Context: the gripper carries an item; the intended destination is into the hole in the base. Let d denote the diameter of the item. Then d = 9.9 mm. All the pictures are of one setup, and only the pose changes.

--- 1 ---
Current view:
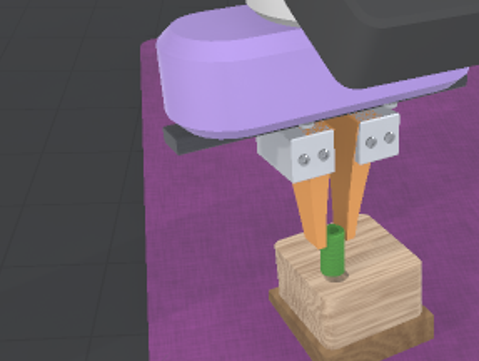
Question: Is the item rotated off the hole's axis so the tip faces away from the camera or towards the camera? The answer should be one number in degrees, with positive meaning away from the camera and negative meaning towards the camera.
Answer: -1
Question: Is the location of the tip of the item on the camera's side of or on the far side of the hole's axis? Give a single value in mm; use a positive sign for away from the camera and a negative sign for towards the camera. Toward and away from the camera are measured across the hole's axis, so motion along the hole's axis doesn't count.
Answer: 1
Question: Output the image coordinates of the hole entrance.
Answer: (336, 275)
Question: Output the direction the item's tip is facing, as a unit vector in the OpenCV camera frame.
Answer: [-0.01, 0.84, 0.55]

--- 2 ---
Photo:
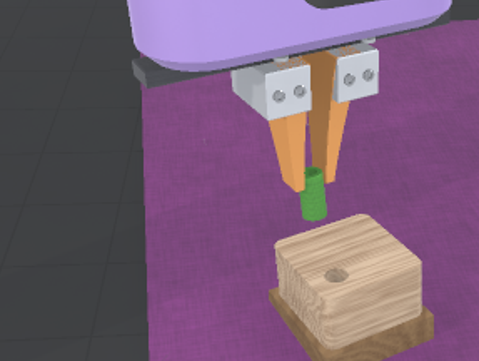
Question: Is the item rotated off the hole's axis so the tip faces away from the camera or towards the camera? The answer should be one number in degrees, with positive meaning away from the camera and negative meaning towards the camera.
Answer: -1
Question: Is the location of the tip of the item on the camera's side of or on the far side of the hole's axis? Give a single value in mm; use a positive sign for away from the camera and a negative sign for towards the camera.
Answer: 8
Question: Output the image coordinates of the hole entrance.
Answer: (336, 275)
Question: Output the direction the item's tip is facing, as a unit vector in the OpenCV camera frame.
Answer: [0.06, 0.83, 0.55]

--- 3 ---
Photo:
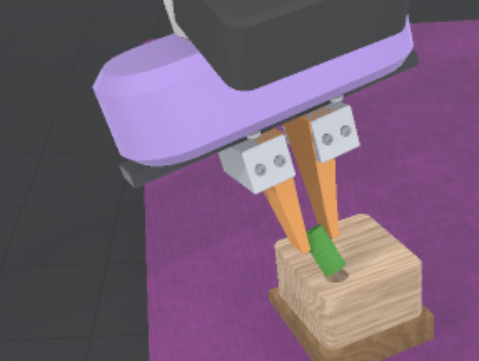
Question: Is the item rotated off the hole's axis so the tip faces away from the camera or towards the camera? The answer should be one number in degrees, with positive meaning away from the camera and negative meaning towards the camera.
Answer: -21
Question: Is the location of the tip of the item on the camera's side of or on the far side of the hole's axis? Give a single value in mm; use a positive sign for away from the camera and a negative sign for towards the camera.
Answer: 0
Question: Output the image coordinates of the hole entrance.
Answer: (336, 275)
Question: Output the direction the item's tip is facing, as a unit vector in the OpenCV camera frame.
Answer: [0.51, 0.83, 0.23]

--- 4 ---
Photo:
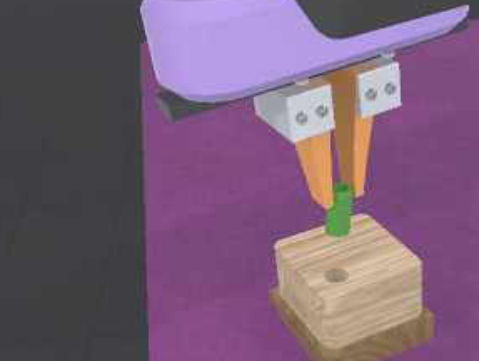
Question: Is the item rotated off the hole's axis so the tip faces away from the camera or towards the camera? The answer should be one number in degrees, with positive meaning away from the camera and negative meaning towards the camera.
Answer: -4
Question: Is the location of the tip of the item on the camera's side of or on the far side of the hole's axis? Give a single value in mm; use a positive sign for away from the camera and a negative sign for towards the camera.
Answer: 4
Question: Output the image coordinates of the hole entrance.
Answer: (336, 275)
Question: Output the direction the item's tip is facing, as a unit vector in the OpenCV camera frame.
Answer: [-0.08, 0.86, 0.50]

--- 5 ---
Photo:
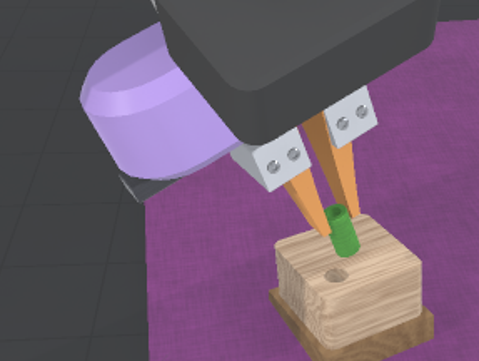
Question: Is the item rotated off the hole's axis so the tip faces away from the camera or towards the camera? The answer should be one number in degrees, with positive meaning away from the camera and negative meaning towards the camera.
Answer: 9
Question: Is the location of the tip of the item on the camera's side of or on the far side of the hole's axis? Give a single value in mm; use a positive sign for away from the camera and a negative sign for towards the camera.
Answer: -8
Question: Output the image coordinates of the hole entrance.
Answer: (336, 275)
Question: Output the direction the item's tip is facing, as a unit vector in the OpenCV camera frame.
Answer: [0.25, 0.69, 0.67]

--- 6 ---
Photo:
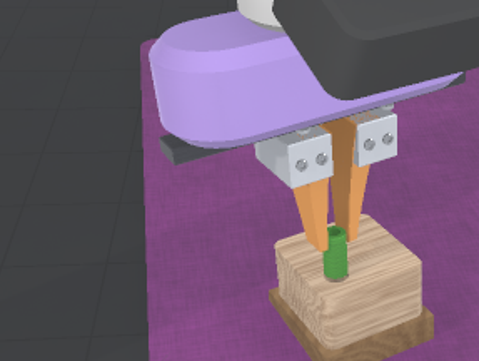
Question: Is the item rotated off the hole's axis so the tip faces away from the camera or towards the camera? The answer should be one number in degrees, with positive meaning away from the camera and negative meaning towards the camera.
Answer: 0
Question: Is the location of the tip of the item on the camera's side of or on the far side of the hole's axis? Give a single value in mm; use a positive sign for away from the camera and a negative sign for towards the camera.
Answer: 0
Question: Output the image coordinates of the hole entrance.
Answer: (336, 275)
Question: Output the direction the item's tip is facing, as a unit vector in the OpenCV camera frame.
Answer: [0.02, 0.83, 0.56]

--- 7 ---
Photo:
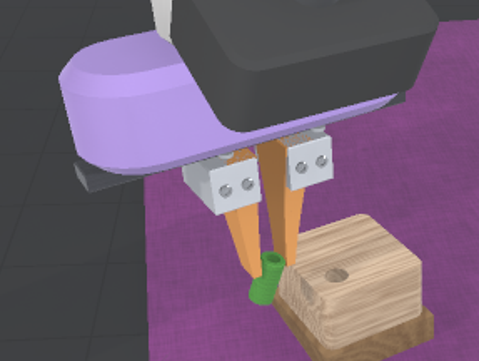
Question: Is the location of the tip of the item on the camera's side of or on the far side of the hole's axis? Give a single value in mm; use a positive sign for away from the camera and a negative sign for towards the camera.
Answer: -12
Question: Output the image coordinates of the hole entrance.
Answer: (336, 275)
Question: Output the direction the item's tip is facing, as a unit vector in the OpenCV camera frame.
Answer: [-0.32, 0.80, 0.51]

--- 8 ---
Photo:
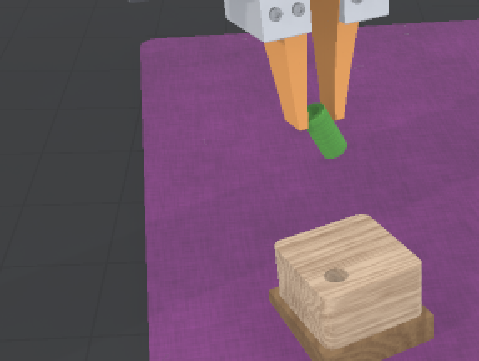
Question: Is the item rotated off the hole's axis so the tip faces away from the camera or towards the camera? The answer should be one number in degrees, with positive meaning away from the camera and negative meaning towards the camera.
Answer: 14
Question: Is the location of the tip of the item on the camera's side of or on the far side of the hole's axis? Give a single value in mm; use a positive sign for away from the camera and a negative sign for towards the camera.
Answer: -1
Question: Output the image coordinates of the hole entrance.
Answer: (336, 275)
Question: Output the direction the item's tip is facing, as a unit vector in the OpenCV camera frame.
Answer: [0.39, 0.59, 0.70]
